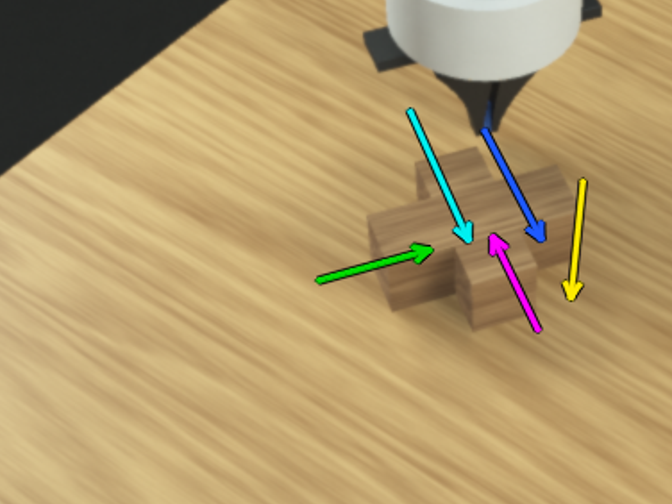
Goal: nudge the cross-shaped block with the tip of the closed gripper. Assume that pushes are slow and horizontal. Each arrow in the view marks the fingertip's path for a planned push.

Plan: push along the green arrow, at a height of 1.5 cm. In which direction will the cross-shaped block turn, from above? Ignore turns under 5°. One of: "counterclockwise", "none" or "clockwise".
none
